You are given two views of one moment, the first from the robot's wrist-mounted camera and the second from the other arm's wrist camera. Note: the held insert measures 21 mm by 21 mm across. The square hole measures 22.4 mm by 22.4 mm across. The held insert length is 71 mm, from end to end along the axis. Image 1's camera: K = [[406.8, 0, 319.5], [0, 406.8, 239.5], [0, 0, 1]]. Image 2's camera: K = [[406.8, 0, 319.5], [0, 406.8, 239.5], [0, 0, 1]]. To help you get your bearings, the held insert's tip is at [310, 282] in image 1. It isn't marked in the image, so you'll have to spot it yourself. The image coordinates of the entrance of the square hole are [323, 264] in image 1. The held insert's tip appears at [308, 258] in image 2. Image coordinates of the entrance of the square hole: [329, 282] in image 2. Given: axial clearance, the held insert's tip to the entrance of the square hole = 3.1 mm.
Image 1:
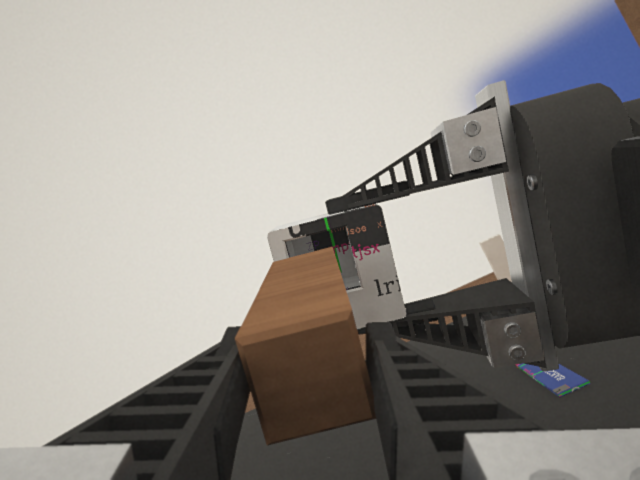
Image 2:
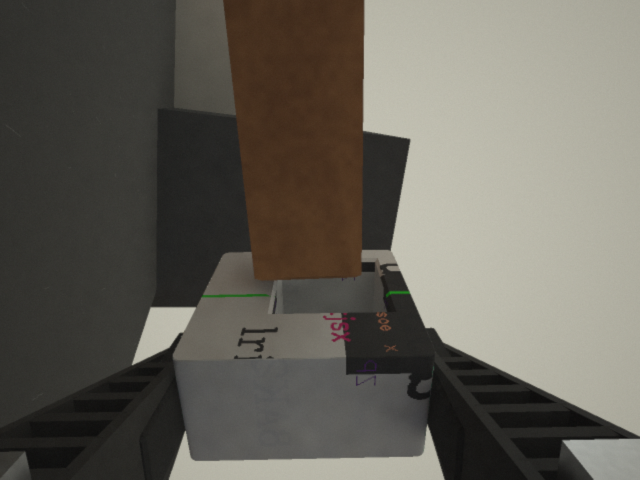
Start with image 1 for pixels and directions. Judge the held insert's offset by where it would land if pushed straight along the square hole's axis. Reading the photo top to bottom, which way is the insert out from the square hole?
Toward the bottom
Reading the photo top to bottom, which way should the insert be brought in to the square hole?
Toward the top
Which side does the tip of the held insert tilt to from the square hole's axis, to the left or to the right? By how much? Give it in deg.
2° left
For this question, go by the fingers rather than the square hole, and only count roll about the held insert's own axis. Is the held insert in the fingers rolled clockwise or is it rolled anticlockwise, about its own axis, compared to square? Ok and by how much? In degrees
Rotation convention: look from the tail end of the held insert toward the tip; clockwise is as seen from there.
13° anticlockwise
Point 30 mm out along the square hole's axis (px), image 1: [321, 285]
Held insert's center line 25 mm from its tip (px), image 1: [309, 303]
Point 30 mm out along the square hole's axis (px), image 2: [329, 137]
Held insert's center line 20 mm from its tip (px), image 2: [304, 169]
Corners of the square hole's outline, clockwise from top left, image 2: [280, 260], [375, 259], [391, 309], [271, 312]
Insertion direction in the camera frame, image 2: [0.01, 0.93, 0.38]
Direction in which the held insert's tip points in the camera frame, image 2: [0.03, 0.91, 0.41]
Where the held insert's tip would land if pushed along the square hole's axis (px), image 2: [309, 270]
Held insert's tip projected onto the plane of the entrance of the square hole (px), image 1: [310, 280]
